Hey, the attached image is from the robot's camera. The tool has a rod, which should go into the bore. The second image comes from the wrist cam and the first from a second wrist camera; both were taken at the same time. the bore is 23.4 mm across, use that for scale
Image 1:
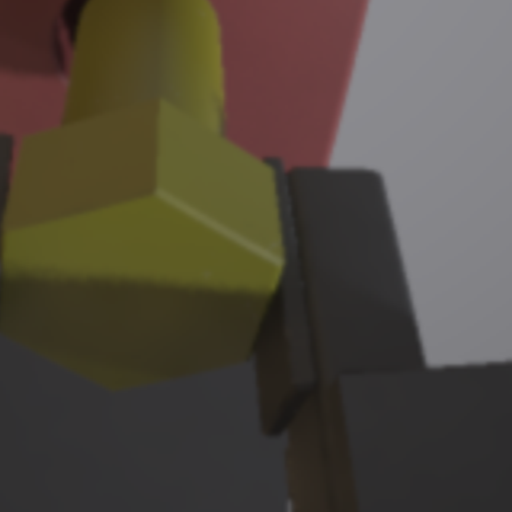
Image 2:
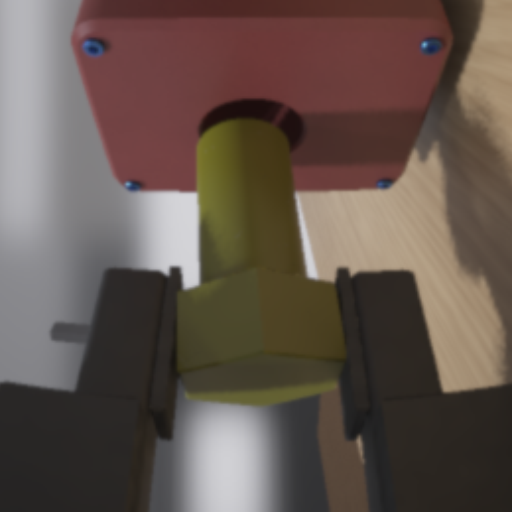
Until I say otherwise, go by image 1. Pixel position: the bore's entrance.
(130, 45)
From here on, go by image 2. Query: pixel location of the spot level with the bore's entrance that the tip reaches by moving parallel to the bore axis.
(242, 141)
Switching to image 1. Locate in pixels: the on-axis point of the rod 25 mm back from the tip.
(143, 133)
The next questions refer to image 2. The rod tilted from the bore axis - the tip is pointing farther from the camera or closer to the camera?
farther
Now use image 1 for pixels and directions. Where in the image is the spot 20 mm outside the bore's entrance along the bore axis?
(134, 108)
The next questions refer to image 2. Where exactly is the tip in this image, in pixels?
(242, 150)
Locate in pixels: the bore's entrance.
(252, 132)
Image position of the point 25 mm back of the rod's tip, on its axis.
(250, 243)
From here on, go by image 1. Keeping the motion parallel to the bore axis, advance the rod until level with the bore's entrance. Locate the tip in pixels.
(148, 27)
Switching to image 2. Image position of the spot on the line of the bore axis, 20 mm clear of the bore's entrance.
(253, 209)
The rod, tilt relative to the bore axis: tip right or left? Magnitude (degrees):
3° left
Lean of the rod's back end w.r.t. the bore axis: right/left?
right
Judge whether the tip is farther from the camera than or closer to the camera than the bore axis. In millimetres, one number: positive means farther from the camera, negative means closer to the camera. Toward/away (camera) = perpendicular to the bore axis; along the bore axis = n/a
3.4
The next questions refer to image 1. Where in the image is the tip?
(148, 34)
